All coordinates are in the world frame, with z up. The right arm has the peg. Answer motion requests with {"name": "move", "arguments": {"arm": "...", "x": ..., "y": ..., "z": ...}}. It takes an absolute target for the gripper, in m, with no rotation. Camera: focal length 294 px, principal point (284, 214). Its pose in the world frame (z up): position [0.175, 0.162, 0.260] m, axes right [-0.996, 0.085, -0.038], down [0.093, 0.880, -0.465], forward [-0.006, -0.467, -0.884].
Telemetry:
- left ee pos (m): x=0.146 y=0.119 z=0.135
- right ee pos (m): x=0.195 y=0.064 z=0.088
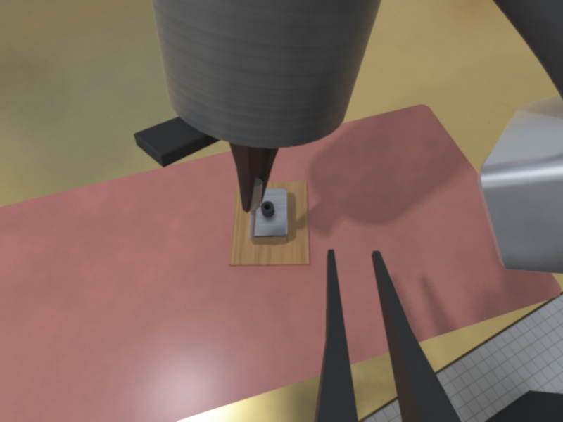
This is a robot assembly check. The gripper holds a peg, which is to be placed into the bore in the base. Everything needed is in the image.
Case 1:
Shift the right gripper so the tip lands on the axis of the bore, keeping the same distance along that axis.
{"name": "move", "arguments": {"arm": "right", "x": 0.182, "y": 0.035, "z": 0.088}}
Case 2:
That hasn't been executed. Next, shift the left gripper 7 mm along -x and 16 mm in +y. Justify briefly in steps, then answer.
Now at x=0.146 y=0.119 z=0.135
Move by x=-0.007 y=0.016 z=0.000
x: 0.146 - 0.007 = 0.139
y: 0.119 + 0.016 = 0.135
z: 0.135 + 0.000 = 0.135
=> {"name": "move", "arguments": {"arm": "left", "x": 0.139, "y": 0.135, "z": 0.135}}
